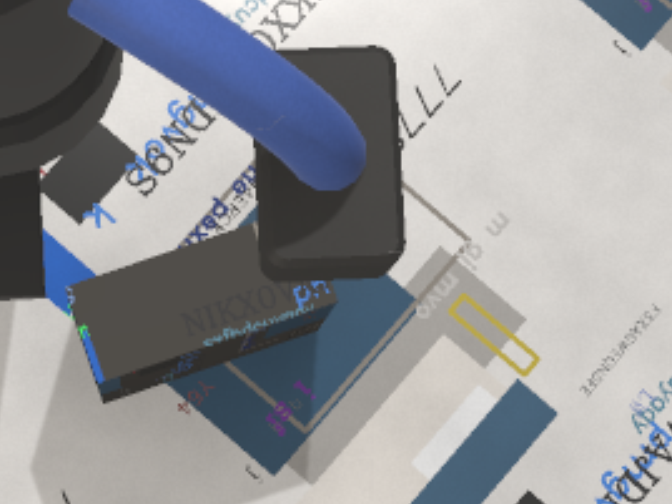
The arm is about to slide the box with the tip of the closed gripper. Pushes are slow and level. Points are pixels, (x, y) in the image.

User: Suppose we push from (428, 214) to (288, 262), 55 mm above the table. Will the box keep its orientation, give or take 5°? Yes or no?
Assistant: Yes
